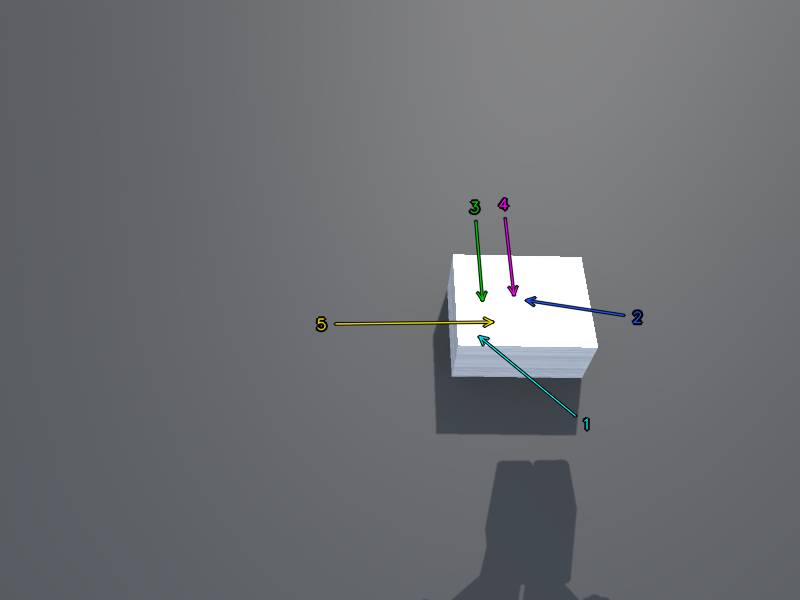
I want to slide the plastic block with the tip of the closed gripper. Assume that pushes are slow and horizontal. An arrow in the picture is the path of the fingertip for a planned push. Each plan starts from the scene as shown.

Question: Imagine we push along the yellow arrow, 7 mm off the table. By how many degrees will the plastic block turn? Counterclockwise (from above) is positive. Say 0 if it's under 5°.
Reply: 0

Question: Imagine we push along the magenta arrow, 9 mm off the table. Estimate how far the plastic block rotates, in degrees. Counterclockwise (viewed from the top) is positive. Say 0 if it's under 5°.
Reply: 0
